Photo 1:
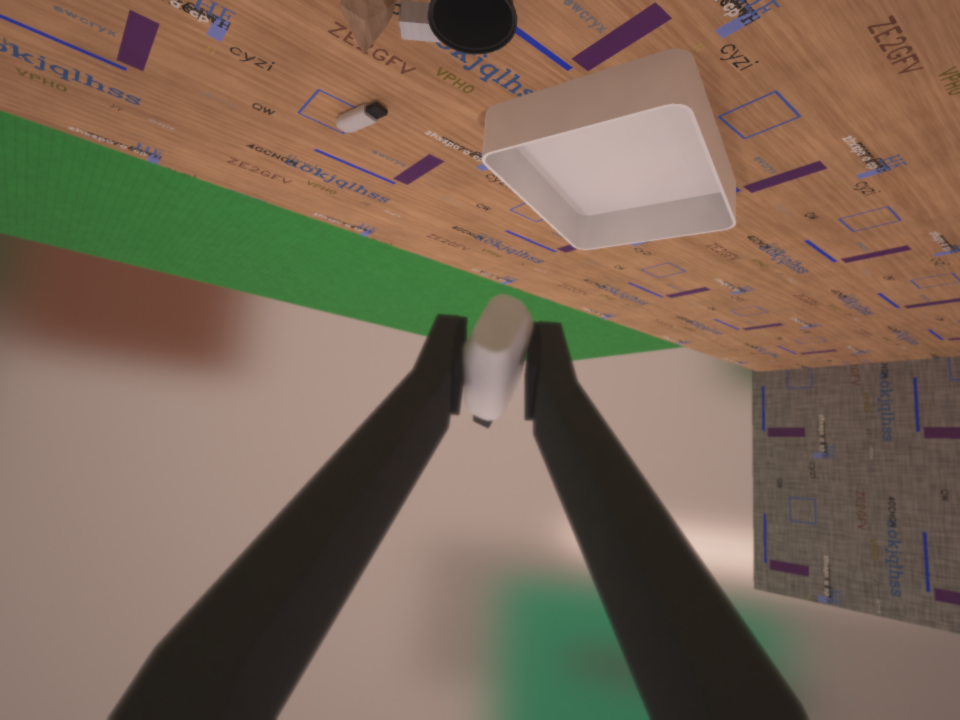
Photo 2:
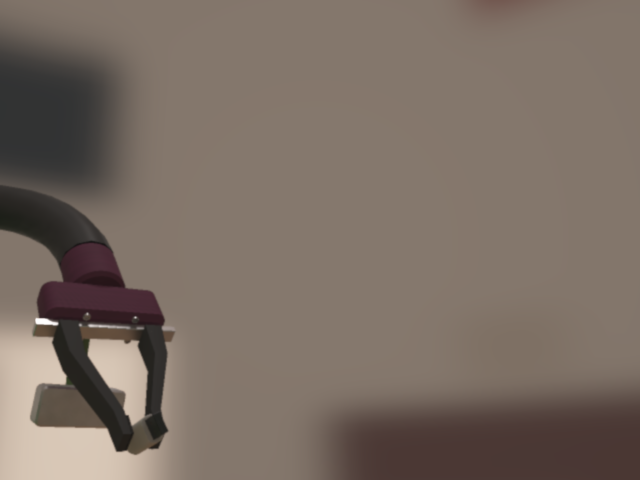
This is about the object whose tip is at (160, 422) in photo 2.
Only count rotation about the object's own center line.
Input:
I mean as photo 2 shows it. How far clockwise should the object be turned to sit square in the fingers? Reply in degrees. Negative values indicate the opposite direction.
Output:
+22
